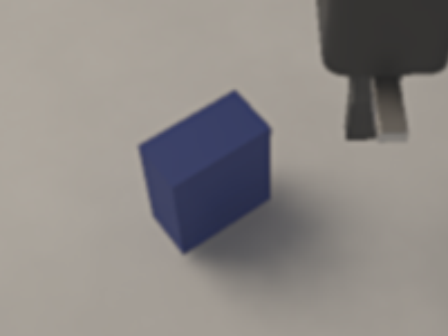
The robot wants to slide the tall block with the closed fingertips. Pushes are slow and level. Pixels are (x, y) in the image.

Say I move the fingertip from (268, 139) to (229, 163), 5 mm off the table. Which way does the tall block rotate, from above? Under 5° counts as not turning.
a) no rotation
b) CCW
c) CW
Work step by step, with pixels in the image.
In the image, it goes mostly left.
The center of mass is at (208, 174). Projected to the push's height, it's at (211, 202).
The push's line passes above the center of mass.
Pushing left, above the center of mass, turns it counterclockwise.
Answer: b
